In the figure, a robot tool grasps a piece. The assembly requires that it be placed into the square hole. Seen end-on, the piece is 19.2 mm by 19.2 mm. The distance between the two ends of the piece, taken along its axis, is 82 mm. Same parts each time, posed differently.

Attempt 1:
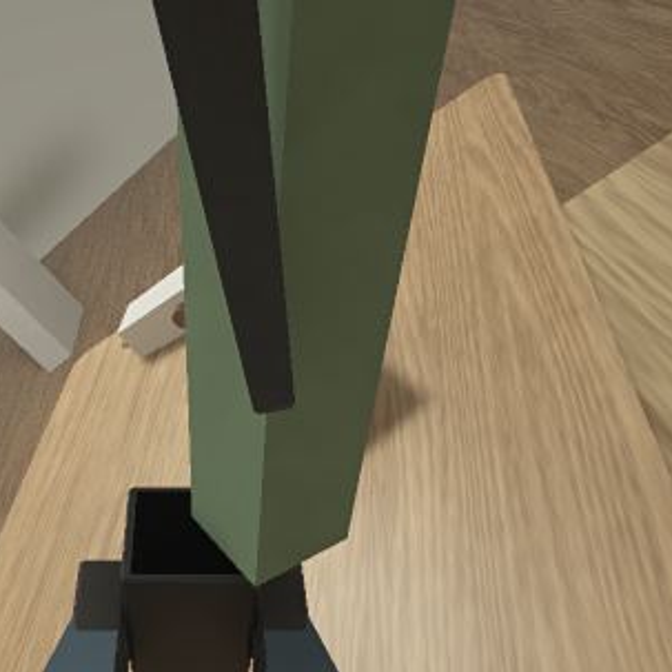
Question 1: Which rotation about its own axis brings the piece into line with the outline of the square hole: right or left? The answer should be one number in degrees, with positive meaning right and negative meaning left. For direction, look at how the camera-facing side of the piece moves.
-31.8
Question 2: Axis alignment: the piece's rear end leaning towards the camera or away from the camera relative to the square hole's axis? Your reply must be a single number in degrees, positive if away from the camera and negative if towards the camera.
-0.2
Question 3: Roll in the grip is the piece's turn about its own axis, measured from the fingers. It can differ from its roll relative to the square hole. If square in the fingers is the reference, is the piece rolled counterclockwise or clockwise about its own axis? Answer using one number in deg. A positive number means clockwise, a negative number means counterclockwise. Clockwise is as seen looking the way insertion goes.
-31.8
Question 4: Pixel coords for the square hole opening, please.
x=190, y=530
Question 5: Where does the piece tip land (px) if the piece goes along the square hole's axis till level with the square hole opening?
x=267, y=529

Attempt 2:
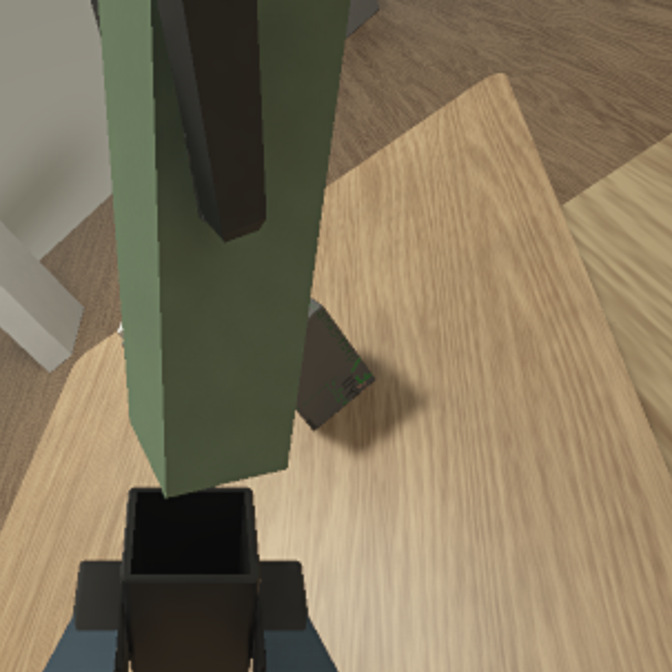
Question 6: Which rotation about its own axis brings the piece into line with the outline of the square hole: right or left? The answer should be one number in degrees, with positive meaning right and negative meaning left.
-19.4
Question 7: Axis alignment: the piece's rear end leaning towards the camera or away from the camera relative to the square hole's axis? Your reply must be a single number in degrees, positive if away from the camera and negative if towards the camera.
+0.9
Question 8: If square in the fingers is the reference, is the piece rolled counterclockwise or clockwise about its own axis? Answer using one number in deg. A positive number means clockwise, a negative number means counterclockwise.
0.0
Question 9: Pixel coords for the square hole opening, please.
x=190, y=530
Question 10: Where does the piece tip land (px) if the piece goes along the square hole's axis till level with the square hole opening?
x=203, y=525

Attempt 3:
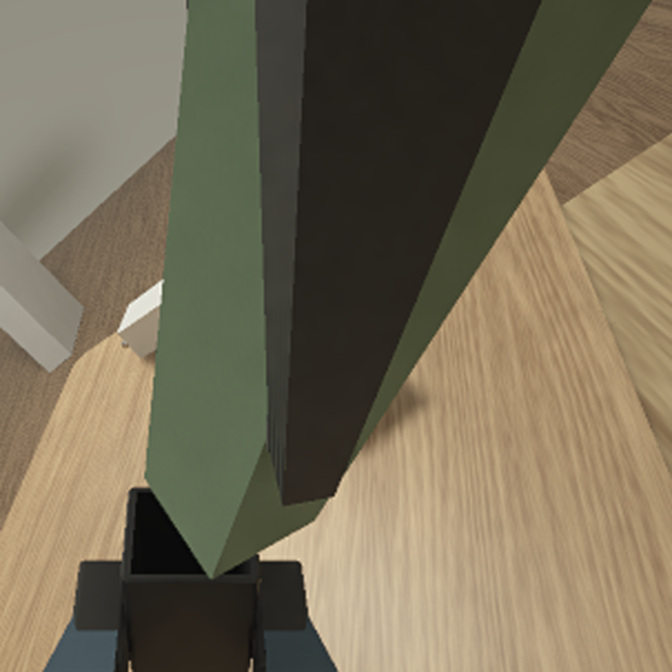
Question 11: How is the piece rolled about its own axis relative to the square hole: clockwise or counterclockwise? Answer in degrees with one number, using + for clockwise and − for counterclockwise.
-33.1
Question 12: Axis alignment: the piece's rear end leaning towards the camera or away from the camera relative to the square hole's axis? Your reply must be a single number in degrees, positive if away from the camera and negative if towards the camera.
-19.4
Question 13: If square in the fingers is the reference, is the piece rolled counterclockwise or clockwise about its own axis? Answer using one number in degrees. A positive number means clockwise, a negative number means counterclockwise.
-22.7
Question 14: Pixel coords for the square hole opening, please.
x=190, y=530
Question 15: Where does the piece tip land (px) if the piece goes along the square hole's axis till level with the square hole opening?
x=226, y=555

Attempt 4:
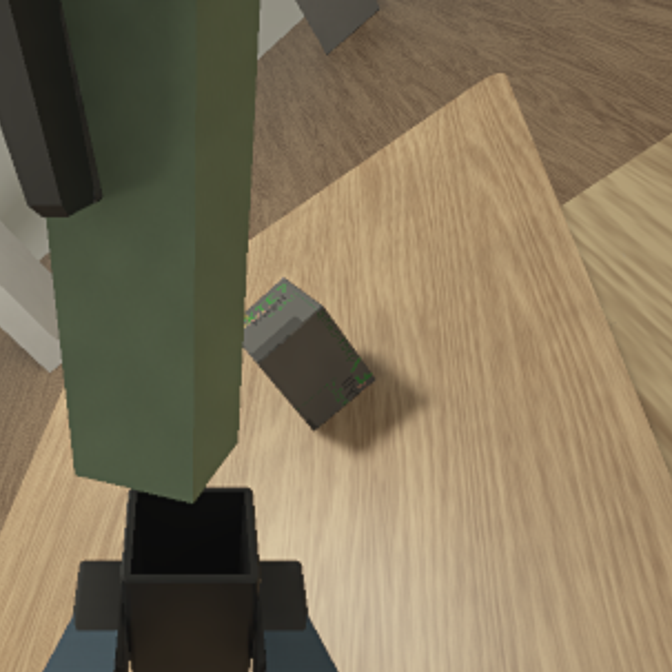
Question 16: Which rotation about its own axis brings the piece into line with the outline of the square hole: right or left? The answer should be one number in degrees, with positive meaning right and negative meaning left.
+22.7
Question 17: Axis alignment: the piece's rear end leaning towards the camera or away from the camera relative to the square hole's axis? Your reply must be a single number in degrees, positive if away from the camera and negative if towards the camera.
+10.5
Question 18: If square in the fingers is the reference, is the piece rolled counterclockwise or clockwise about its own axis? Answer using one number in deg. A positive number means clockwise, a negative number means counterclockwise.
-5.2
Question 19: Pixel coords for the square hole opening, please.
x=190, y=530
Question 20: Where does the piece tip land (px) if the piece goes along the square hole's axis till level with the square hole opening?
x=162, y=532

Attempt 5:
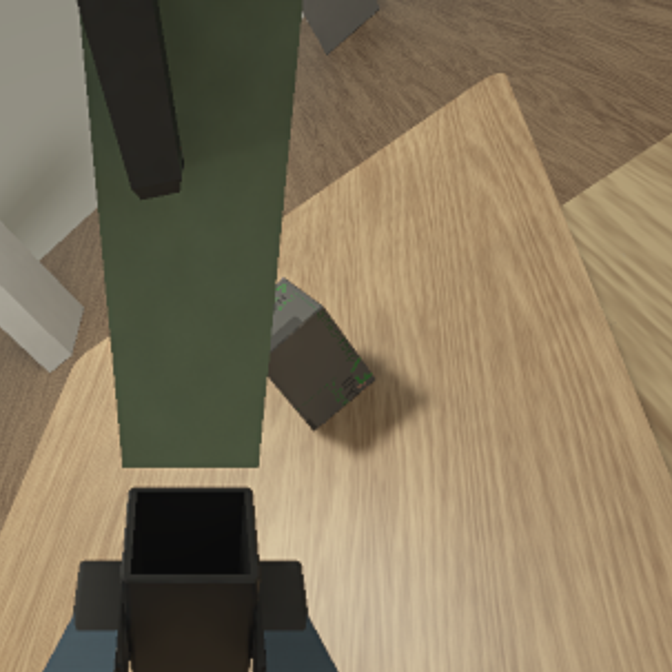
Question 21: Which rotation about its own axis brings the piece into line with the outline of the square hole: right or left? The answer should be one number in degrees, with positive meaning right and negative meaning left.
0.0
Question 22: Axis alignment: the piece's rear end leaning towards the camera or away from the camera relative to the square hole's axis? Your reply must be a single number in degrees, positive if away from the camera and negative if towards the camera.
0.0
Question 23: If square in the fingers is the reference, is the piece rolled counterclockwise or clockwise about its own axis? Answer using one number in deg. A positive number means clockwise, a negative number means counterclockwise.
0.0
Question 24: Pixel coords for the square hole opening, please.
x=190, y=530
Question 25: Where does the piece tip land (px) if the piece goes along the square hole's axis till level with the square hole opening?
x=190, y=530

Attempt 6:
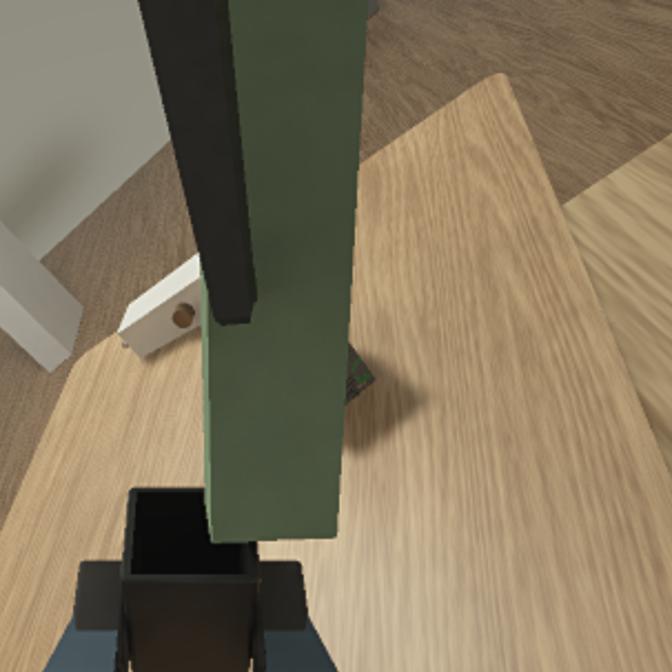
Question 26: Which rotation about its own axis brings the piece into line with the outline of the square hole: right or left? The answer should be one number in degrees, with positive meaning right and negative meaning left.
-2.3
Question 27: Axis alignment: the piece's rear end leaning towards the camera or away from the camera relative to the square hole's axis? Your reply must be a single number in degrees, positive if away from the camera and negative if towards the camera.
+23.7
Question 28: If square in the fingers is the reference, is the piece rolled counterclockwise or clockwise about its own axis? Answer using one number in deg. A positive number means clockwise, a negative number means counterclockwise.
-13.1
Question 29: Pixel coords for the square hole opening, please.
x=190, y=530
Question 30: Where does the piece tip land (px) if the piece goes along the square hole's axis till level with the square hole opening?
x=263, y=542

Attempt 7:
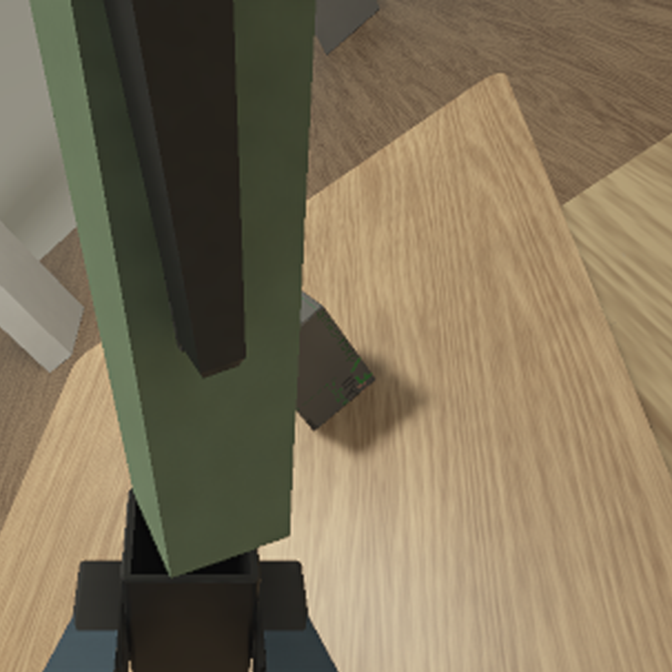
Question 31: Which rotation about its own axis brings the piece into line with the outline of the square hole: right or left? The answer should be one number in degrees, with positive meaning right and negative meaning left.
-20.1
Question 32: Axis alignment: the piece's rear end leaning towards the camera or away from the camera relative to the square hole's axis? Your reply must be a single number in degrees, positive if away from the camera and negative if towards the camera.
-4.0
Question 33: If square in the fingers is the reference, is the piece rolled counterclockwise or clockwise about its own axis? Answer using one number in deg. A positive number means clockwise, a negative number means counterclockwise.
+0.2
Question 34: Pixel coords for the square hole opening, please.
x=190, y=530
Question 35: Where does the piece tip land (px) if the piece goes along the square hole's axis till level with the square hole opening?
x=207, y=554

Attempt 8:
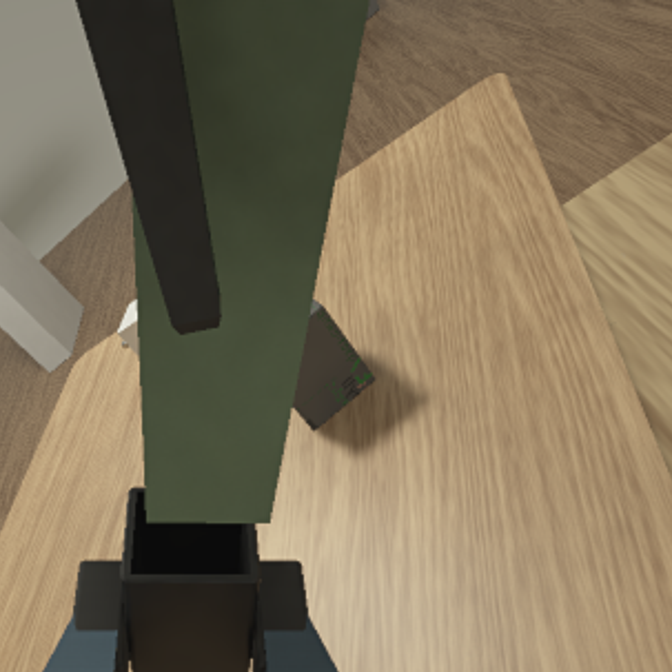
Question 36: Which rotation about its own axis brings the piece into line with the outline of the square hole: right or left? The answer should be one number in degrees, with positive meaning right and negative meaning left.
0.0
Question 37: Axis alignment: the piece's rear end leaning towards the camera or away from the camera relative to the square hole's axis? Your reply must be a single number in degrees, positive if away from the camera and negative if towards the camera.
-6.6
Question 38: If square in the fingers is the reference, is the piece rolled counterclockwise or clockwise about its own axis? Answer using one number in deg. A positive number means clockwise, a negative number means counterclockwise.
-0.3
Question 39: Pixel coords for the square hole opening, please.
x=190, y=530
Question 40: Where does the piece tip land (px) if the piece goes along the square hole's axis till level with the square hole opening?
x=206, y=524
